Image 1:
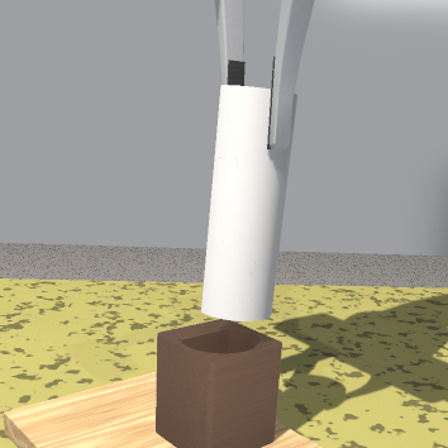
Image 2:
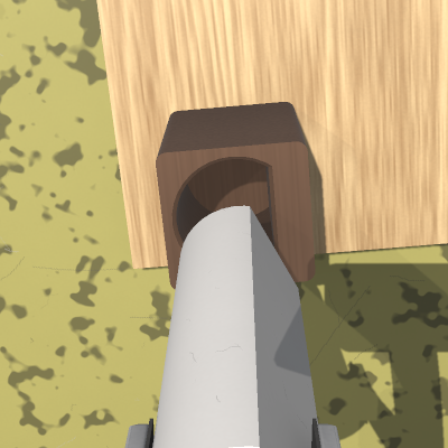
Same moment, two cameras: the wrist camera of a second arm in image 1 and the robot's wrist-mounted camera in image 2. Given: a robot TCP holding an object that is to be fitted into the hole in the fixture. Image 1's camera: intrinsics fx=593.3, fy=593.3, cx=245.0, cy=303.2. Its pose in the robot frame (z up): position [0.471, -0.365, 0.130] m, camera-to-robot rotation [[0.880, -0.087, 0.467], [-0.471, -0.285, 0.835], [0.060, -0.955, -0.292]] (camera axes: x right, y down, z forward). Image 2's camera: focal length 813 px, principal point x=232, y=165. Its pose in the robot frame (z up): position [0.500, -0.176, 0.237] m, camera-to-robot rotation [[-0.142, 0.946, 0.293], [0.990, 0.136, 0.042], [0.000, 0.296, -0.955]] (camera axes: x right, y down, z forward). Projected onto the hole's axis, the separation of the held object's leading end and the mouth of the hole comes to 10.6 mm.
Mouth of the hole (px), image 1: x=219, y=338
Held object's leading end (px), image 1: x=234, y=309
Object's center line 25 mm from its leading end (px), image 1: x=240, y=249
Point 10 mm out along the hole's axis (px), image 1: x=220, y=314
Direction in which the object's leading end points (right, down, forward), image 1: [-0.10, 0.96, 0.27]
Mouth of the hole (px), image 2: x=237, y=218
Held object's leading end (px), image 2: x=242, y=263
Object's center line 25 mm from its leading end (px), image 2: x=243, y=317
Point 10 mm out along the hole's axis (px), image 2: x=237, y=233
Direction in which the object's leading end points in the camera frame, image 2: [0.00, -0.34, 0.94]
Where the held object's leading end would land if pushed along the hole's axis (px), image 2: x=242, y=246
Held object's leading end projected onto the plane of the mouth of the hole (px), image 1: x=233, y=334
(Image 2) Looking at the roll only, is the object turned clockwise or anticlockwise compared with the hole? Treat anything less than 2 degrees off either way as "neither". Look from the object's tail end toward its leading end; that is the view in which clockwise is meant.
Anticlockwise
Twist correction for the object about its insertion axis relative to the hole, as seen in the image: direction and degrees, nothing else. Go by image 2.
clockwise 24°
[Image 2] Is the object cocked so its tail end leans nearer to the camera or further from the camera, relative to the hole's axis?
Further
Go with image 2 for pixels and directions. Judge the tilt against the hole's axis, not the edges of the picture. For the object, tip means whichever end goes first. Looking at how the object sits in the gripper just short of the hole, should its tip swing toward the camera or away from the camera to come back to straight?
Its tip should swing 3° away from the camera.
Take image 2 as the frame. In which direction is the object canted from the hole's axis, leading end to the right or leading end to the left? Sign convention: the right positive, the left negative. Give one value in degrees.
0
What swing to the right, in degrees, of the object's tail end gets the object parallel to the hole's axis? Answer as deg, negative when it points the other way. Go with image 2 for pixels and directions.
0
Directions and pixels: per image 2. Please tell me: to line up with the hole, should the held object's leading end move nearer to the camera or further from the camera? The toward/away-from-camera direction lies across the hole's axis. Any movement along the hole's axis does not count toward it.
Nearer
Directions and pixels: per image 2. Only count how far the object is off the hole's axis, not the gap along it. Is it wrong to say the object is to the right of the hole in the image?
No
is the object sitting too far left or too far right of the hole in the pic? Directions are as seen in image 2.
too far right
